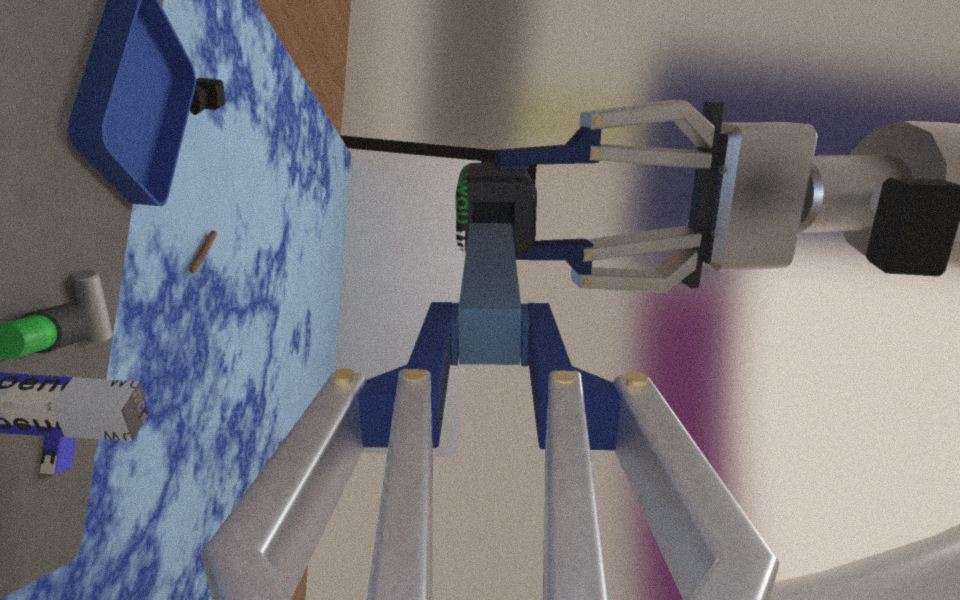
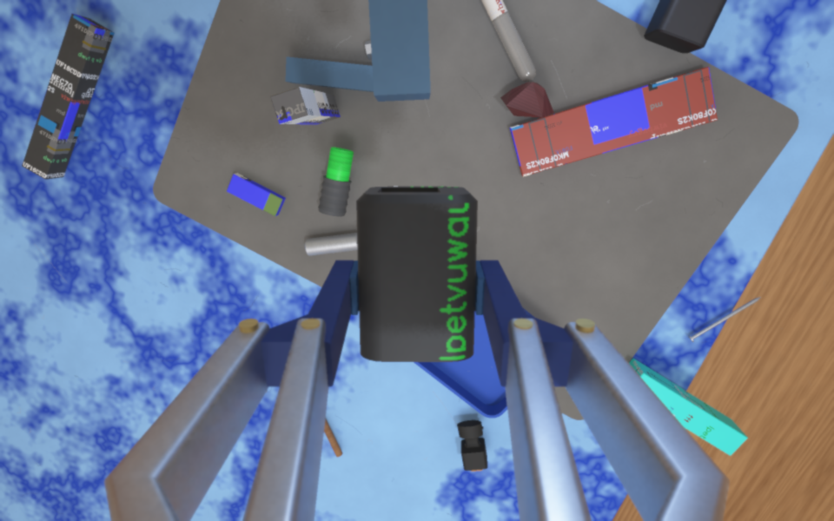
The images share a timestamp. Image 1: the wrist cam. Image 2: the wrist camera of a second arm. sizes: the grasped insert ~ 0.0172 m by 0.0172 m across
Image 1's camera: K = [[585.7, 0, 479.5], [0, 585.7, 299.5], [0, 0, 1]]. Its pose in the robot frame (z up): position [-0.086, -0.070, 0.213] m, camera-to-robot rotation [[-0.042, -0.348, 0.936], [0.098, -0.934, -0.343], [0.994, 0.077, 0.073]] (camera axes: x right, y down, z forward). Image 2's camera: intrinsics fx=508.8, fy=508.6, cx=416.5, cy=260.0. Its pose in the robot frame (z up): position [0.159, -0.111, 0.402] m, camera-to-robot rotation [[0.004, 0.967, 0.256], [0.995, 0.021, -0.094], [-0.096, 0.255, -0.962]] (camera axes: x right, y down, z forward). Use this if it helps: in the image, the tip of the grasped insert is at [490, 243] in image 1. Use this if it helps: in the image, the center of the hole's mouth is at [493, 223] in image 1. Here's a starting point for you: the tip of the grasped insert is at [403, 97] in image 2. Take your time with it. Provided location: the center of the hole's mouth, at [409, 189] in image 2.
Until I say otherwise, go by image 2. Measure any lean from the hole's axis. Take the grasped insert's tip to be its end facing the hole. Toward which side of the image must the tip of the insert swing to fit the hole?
Left

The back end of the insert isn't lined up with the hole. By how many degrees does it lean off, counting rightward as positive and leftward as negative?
-2°

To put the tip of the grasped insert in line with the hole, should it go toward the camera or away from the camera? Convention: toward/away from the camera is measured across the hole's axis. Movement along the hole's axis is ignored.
toward

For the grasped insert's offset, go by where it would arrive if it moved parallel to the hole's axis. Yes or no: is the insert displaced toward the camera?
No

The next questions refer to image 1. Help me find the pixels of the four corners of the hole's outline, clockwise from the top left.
[472, 202], [515, 202], [514, 243], [472, 243]

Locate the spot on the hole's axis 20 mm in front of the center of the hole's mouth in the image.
[494, 233]

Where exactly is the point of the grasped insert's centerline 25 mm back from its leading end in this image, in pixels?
[490, 262]

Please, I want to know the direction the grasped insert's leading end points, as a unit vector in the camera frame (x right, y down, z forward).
[0.02, -0.38, 0.92]

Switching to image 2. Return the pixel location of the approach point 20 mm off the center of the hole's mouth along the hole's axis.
[409, 126]

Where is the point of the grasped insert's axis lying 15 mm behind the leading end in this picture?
[400, 47]

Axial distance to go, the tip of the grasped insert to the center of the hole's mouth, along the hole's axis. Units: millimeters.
29 mm

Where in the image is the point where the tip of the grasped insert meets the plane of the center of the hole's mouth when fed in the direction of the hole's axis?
[403, 189]

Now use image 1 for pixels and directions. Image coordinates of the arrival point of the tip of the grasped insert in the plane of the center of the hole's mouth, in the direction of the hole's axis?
[489, 227]
